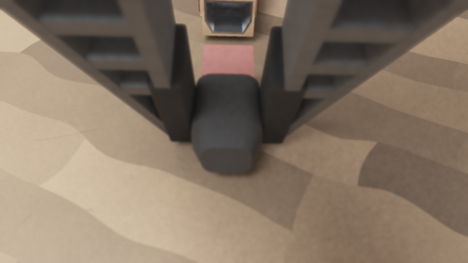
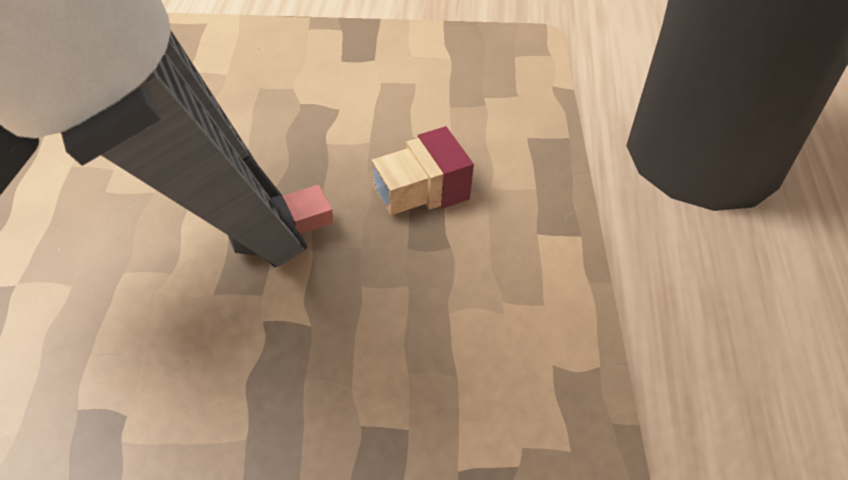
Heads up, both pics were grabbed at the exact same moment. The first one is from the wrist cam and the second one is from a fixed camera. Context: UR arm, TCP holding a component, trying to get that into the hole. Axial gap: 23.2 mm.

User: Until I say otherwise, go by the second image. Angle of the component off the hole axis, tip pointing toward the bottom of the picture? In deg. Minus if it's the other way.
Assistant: 0
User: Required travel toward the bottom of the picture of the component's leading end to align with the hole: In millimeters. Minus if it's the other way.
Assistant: 0
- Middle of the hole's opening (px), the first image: (228, 17)
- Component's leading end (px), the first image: (228, 59)
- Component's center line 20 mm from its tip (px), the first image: (227, 105)
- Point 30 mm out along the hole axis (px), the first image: (227, 73)
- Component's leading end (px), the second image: (326, 205)
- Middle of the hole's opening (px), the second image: (381, 187)
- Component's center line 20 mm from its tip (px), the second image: (277, 221)
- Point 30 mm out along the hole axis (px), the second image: (309, 210)
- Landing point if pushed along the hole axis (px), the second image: (381, 188)
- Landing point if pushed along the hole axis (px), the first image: (229, 17)
